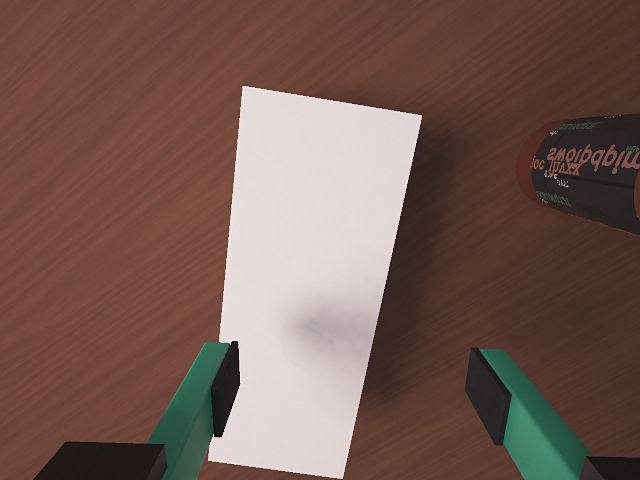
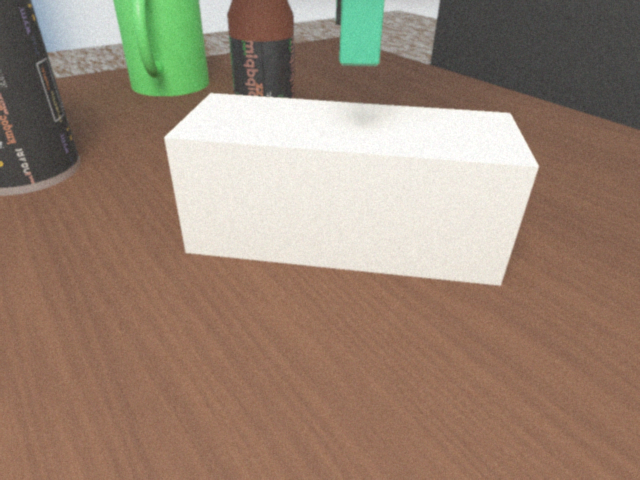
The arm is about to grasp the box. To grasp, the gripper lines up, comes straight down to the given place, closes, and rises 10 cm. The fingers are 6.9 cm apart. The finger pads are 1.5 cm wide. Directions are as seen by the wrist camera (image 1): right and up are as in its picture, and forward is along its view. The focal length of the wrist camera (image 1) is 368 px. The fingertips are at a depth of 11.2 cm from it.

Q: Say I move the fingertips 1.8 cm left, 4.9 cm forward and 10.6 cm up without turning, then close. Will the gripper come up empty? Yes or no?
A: Yes
